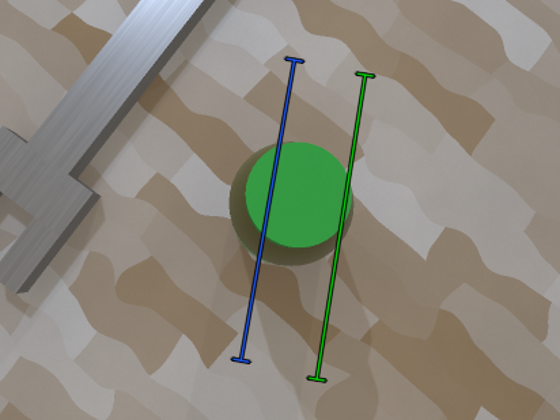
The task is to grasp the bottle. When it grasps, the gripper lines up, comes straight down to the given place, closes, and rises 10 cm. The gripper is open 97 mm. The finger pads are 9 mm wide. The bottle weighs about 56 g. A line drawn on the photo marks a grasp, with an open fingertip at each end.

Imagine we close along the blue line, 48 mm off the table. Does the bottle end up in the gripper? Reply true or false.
true
